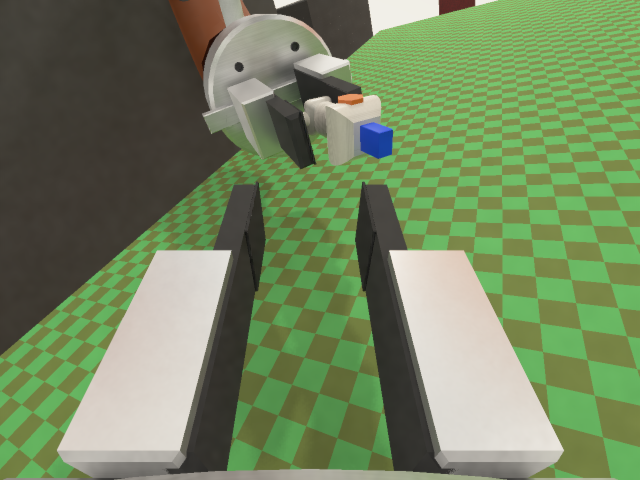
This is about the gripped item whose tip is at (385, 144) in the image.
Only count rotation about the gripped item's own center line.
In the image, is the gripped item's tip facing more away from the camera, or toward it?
Toward
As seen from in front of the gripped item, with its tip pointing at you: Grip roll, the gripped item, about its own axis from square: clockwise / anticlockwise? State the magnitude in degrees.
10 deg clockwise
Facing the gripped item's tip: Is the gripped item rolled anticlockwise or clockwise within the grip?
Clockwise
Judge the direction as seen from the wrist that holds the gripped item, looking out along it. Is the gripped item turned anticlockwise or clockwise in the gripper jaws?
Anticlockwise
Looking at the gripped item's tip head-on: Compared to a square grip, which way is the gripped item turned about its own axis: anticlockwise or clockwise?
Clockwise
